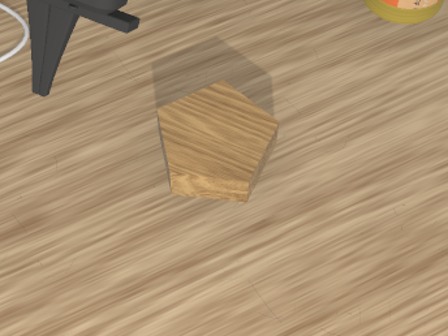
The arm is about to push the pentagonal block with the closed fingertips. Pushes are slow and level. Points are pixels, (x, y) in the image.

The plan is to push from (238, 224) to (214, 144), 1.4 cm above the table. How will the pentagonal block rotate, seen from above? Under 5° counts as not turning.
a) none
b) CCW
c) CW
a
